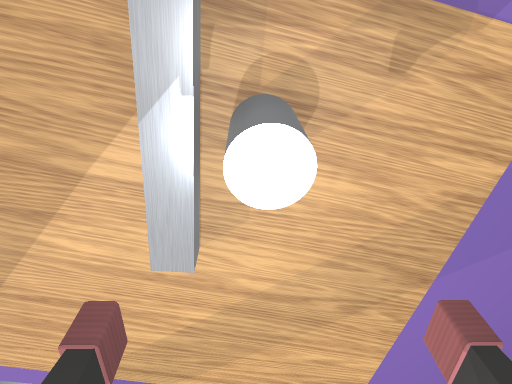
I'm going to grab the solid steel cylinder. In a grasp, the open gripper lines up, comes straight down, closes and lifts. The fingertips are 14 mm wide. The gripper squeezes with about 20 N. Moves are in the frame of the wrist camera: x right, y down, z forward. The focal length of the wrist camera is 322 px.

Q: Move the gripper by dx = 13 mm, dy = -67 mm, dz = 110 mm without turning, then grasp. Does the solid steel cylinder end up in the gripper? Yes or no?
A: Yes

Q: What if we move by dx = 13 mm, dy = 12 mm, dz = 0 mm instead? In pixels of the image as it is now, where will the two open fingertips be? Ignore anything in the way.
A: (171, 363) and (473, 360)
